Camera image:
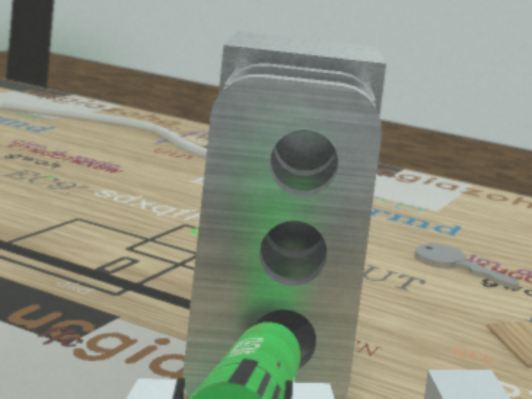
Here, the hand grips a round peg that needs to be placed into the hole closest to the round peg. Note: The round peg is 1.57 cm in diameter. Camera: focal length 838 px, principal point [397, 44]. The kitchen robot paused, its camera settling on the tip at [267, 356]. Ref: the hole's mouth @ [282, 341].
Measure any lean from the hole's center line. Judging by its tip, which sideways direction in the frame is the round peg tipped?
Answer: Right

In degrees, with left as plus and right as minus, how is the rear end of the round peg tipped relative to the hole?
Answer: +3°

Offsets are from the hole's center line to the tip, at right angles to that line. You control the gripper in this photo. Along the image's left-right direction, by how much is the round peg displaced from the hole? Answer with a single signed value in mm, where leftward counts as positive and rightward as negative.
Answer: +3 mm

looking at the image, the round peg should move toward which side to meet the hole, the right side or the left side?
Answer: the right side

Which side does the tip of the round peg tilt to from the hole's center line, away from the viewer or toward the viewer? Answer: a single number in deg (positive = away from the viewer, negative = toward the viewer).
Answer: 18

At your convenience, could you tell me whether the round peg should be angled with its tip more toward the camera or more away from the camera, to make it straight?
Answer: Toward

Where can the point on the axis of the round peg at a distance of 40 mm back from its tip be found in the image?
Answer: [249, 390]

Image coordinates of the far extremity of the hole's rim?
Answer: [279, 373]

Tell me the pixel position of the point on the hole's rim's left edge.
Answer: [249, 339]

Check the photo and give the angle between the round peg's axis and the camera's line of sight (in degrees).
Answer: 10 deg

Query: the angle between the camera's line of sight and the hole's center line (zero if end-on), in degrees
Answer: 26 deg

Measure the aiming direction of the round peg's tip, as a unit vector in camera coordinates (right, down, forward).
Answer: [-0.07, 0.20, 0.98]

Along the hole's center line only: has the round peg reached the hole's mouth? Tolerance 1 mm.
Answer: no

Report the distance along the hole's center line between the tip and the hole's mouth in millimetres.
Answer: 8 mm

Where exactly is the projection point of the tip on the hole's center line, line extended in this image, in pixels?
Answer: [281, 357]

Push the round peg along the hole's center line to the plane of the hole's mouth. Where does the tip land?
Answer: [269, 341]

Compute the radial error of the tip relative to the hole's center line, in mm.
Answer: 3 mm
